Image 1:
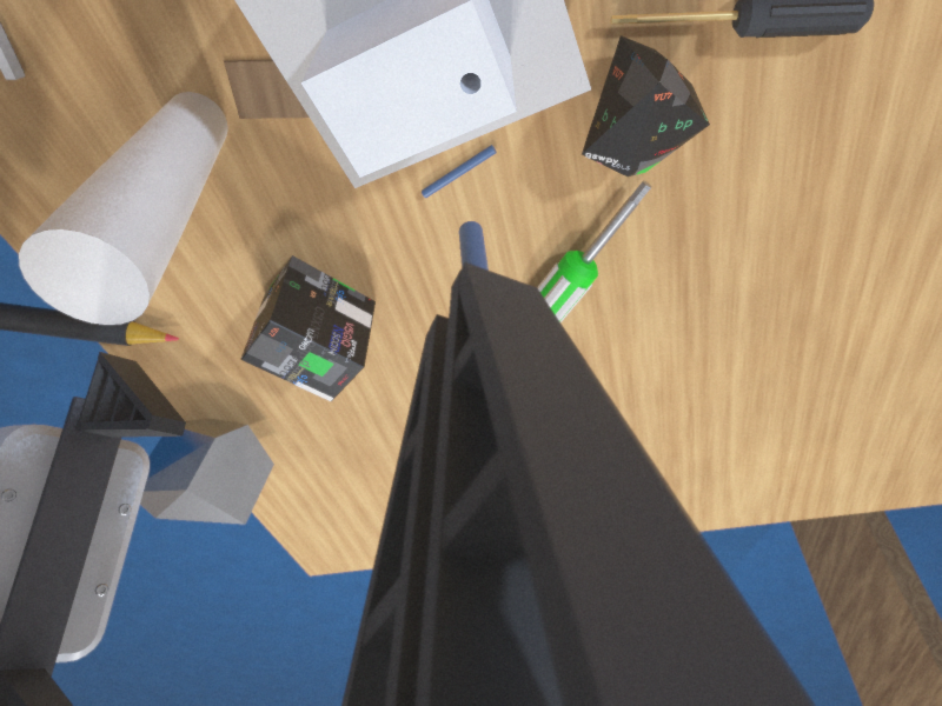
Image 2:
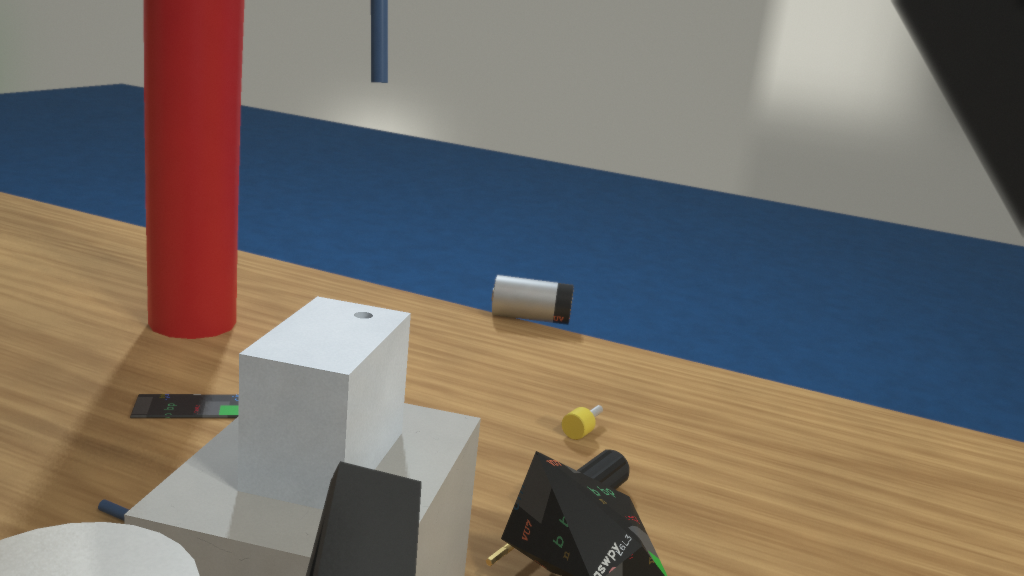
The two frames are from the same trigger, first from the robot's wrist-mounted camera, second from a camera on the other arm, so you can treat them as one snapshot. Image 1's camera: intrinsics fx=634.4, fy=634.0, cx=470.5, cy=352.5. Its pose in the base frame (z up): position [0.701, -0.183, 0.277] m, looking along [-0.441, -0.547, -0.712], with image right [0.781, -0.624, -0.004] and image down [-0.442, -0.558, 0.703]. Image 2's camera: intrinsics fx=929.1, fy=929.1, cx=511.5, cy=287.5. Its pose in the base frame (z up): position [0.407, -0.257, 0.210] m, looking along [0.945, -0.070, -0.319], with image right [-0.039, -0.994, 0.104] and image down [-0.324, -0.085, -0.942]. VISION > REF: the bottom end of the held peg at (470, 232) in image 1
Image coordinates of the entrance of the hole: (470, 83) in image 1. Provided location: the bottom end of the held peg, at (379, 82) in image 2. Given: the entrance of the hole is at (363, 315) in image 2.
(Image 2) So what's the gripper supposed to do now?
Swing the held peg's rear end 3.5 degrees right and 7.7 degrees closer to the camera, pivoting on its tip. Move the held peg 0.8 mm left. Then push it straight in.
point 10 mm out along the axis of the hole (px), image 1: (470, 99)
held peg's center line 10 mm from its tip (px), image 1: (473, 257)
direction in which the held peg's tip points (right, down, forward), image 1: [-0.05, -0.60, 0.80]
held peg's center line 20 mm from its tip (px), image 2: (379, 4)
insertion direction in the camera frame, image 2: [-0.10, 0.94, 0.32]
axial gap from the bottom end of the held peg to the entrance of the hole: 66.4 mm
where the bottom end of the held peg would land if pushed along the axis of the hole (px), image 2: (366, 315)
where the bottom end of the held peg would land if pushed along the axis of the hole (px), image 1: (471, 86)
